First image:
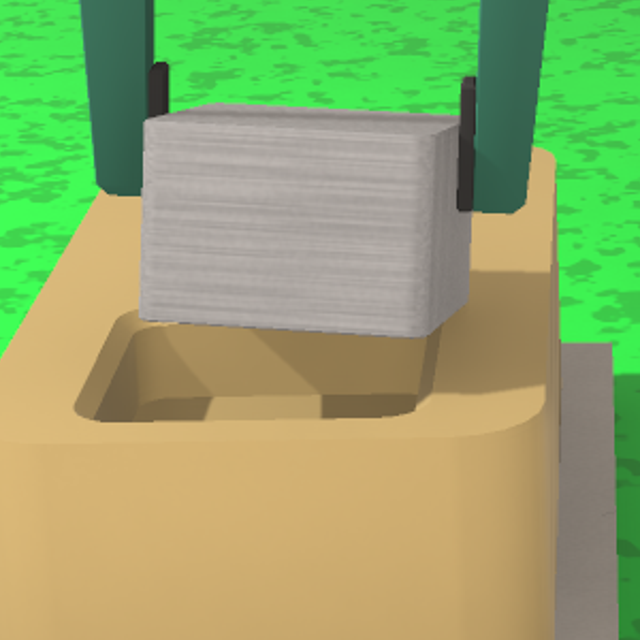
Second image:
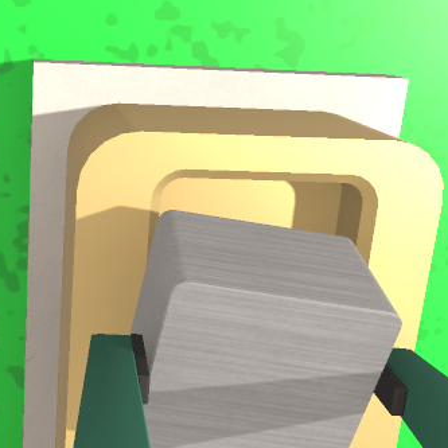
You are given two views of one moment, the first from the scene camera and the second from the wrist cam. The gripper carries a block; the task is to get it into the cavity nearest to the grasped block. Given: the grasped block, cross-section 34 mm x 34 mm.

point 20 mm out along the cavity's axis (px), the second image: (292, 327)
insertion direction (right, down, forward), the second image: [-0.08, -0.29, 0.95]
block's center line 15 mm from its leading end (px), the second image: (249, 359)
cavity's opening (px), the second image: (256, 282)
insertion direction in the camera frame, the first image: [0.04, 0.96, 0.28]

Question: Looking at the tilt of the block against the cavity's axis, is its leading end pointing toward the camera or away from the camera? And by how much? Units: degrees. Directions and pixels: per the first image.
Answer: 10° toward

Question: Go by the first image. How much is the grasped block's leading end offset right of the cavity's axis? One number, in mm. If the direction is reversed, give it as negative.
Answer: 6

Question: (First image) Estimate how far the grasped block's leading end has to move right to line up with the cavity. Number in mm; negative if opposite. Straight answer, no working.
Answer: -6
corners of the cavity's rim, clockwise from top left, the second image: (163, 179), (370, 186), (340, 374), (148, 372)

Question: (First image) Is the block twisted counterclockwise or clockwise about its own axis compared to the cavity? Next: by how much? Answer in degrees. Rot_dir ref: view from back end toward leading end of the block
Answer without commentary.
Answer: 7° clockwise

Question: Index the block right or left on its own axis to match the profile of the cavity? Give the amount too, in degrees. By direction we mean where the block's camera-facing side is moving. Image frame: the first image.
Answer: 7° right
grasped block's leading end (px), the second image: (233, 306)
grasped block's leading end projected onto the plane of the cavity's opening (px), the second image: (227, 296)

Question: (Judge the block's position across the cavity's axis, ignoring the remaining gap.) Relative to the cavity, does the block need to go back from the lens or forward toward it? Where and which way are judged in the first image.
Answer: Forward toward the lens, 2 mm.
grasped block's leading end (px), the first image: (309, 310)
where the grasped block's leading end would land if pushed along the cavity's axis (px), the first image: (311, 348)
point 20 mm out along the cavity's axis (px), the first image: (256, 197)
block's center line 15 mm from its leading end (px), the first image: (314, 186)
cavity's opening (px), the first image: (266, 357)

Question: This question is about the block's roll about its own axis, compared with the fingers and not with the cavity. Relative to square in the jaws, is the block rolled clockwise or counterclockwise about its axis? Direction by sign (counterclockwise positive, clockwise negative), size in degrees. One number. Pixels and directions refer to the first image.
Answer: -7

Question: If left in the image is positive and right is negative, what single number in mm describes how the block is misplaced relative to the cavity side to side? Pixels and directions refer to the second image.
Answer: +5 mm

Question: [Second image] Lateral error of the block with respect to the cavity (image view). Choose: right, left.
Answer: Left
